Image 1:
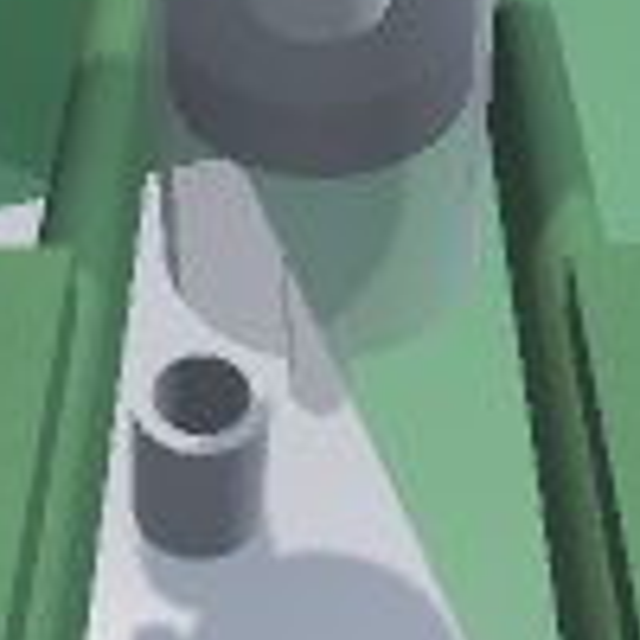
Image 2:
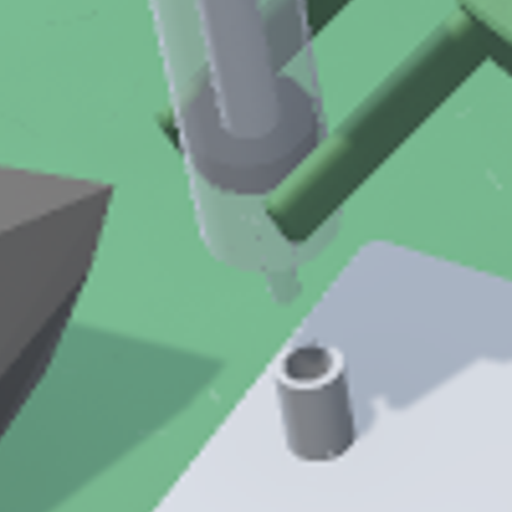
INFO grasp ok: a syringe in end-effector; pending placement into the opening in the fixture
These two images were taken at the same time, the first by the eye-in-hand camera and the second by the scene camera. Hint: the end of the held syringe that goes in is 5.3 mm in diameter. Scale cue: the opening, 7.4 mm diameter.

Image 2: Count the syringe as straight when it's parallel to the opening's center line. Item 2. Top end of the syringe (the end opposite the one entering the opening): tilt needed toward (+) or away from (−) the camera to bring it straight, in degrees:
-5°
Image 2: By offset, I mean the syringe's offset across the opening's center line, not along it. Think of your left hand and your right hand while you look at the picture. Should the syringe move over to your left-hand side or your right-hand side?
It should move over to the right-hand side.
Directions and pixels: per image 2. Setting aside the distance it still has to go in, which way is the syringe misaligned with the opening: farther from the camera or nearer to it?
Farther
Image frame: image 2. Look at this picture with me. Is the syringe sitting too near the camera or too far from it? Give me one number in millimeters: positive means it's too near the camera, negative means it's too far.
-9 mm
